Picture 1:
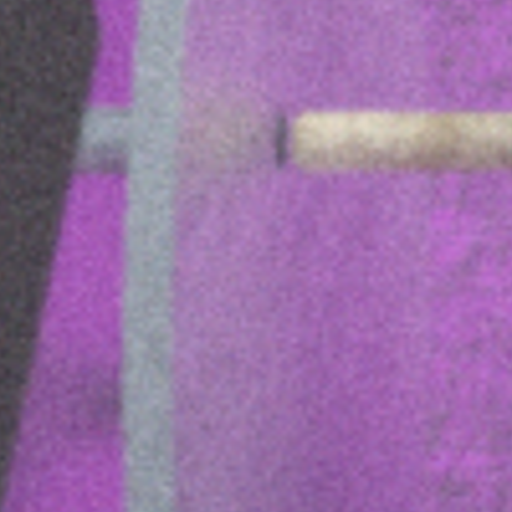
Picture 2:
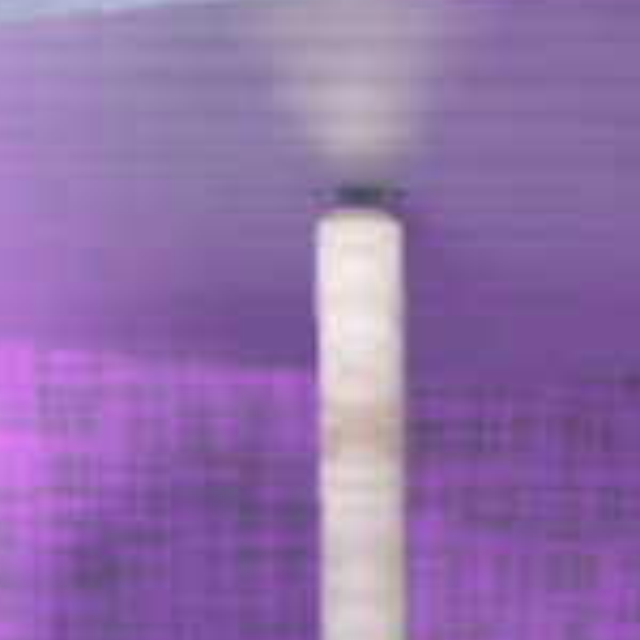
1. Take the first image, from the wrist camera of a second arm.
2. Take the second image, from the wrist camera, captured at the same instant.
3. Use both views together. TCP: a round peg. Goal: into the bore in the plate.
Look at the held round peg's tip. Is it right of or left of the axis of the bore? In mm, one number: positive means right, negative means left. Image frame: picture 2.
0.0
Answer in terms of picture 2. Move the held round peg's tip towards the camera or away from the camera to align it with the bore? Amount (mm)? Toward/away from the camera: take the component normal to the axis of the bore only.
0.0 mm
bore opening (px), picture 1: (281, 140)
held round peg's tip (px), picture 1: (294, 140)
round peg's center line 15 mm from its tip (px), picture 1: (469, 141)
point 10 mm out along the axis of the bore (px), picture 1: (397, 141)
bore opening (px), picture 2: (359, 194)
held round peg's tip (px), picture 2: (359, 214)
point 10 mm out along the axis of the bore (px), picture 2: (360, 365)
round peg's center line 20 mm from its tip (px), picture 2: (362, 552)
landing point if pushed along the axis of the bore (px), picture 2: (359, 194)
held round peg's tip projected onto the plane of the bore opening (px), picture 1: (281, 140)
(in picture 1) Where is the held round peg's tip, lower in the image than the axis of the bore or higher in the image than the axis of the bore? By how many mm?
0.0 mm
